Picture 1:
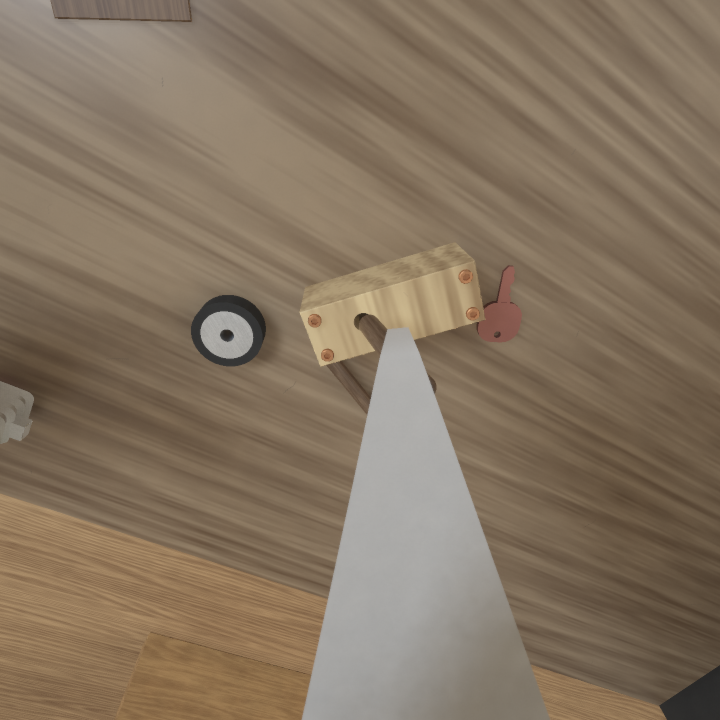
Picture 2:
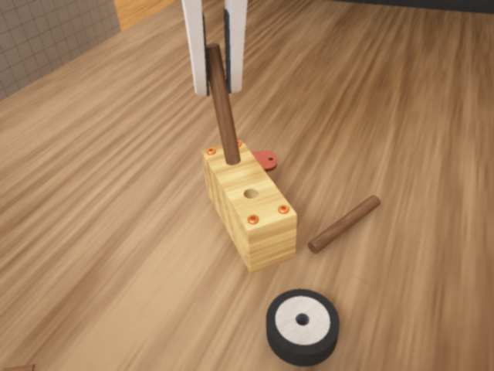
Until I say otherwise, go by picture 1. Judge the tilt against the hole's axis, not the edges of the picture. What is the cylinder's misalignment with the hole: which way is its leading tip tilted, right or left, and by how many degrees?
Left, 11 degrees
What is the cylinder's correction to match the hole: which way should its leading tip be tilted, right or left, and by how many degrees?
Right, 11 degrees
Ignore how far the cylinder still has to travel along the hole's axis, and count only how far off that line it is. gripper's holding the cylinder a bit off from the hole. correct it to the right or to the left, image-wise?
to the left
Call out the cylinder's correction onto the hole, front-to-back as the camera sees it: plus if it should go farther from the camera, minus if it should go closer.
+8.3 mm
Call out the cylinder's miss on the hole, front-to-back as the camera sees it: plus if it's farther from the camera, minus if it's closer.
-8.3 mm
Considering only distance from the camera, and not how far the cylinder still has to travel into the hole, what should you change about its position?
Move it farther from the camera
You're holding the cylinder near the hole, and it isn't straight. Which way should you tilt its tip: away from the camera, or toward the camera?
toward
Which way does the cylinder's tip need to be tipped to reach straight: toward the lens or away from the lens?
Toward the lens, by 4°.
